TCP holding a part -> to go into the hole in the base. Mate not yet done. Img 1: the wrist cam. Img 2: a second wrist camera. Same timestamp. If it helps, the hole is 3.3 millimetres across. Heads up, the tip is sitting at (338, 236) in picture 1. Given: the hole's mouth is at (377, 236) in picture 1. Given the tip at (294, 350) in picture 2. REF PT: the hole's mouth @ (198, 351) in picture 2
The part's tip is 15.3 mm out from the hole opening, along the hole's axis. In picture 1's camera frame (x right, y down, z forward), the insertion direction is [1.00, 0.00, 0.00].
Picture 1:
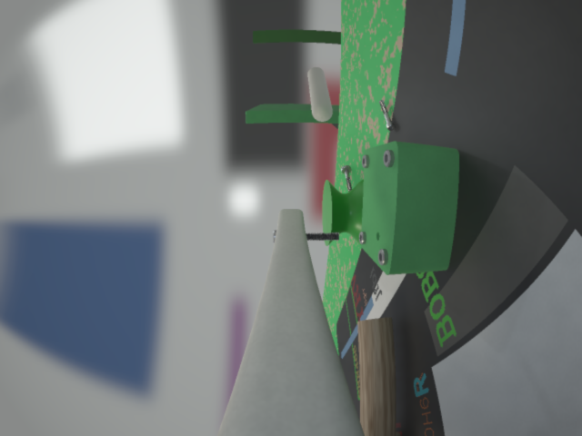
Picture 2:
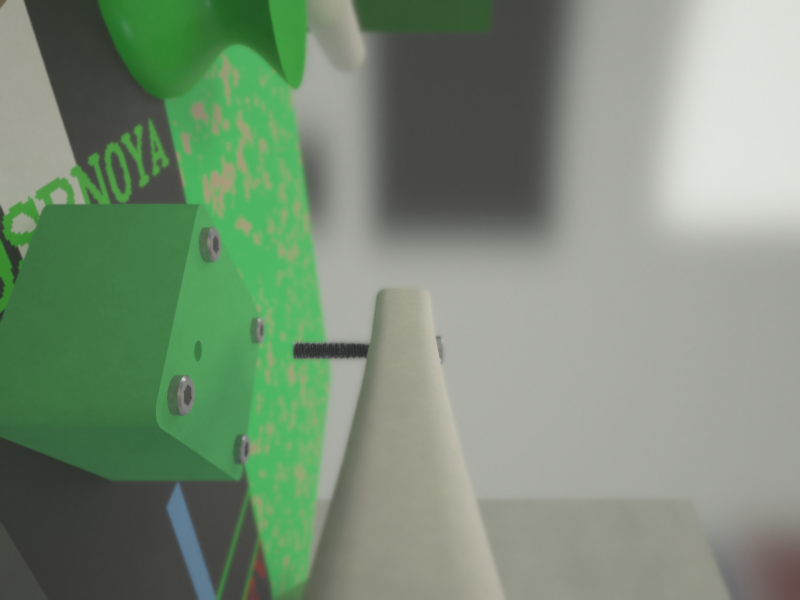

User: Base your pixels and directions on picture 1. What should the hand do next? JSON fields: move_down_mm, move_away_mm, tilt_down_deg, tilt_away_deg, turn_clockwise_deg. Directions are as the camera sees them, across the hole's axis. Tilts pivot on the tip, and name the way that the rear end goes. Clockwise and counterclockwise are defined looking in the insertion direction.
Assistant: {"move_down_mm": 0.1, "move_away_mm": -0.1, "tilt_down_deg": 0, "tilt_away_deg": 0, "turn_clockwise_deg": 0}
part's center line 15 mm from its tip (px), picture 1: (297, 236)
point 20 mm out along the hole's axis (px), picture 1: (325, 236)
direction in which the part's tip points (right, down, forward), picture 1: [1.00, 0.00, 0.00]
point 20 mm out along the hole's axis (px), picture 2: (323, 351)
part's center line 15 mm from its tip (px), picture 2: (388, 350)
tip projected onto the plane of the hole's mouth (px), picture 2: (198, 350)
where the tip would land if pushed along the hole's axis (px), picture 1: (377, 236)
